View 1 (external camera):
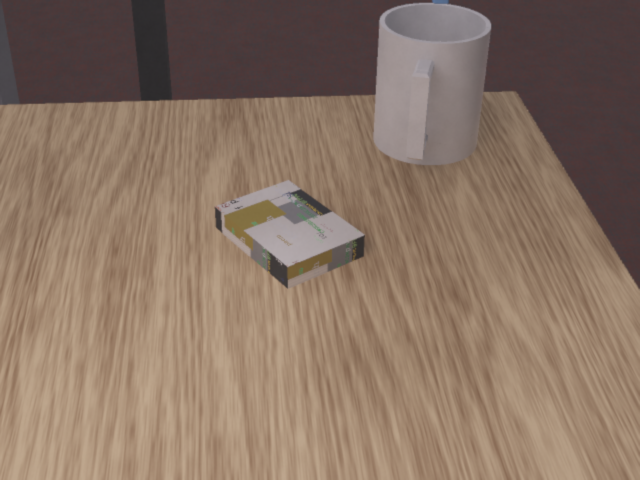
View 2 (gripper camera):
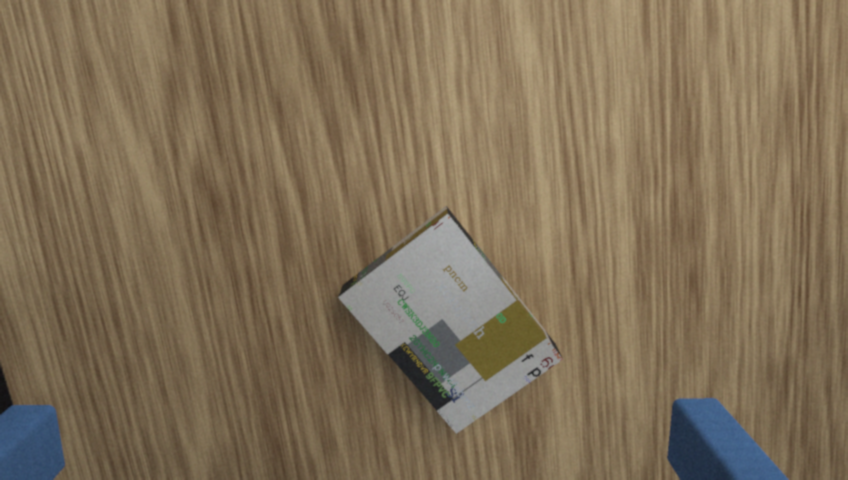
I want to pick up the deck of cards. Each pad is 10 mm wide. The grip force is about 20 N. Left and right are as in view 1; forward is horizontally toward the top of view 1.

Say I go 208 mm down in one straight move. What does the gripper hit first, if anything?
The table
